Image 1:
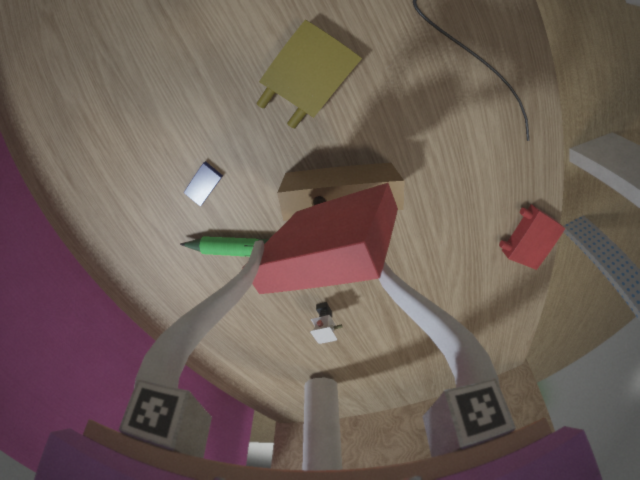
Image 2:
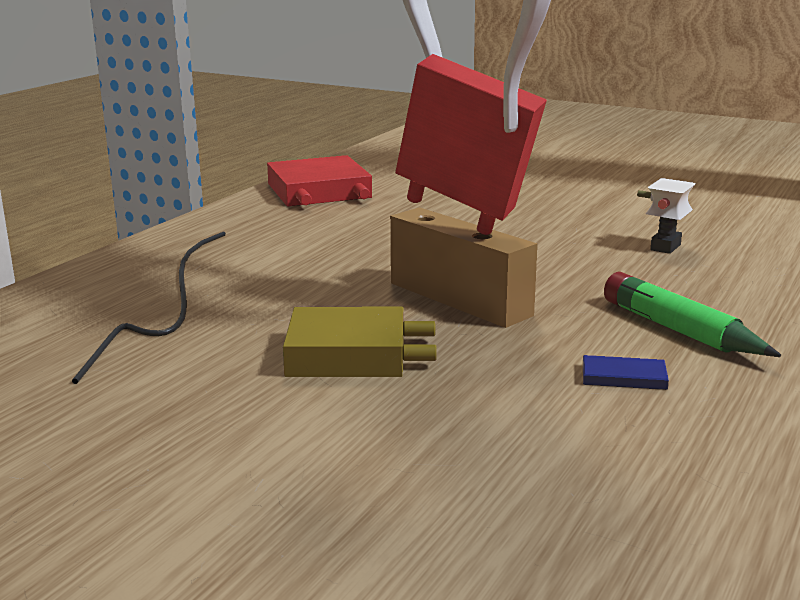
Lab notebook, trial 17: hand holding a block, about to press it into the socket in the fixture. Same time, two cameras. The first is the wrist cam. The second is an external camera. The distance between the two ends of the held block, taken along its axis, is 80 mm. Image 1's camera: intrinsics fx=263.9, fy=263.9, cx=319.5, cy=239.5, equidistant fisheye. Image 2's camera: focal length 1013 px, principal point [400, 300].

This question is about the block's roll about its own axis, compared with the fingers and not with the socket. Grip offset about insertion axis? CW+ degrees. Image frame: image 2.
-27°

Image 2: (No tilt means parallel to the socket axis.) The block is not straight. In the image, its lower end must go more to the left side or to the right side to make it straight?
right

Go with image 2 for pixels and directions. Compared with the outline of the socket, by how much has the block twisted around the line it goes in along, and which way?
Anticlockwise, 20°.

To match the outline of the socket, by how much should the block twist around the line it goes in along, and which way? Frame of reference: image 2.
Clockwise, 20°.

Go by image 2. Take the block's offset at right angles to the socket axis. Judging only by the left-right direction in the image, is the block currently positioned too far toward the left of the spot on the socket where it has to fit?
Yes

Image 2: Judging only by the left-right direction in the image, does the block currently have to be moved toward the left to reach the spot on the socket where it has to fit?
No

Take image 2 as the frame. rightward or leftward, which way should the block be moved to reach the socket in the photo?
rightward

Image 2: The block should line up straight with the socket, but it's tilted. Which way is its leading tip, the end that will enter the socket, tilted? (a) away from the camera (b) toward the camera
a

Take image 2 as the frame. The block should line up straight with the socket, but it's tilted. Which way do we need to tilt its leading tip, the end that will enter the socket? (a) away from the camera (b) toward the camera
b

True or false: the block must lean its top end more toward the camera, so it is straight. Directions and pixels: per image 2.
False

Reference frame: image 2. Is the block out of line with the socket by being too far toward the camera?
Yes
